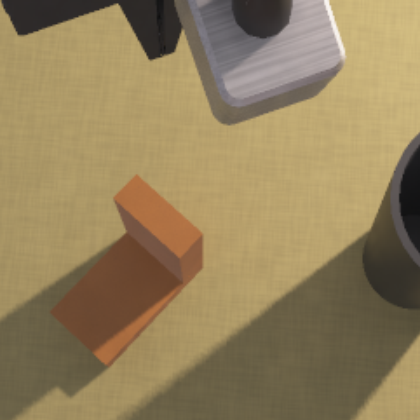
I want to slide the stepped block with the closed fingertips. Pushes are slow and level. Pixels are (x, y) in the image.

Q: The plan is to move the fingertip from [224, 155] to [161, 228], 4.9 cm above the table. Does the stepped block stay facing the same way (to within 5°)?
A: Yes.
